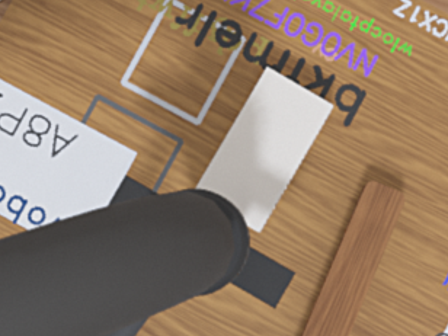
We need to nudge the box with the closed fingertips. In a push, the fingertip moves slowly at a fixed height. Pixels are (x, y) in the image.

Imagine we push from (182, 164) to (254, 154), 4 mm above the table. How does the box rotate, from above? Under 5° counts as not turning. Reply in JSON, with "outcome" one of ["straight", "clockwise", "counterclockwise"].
{"outcome": "counterclockwise"}
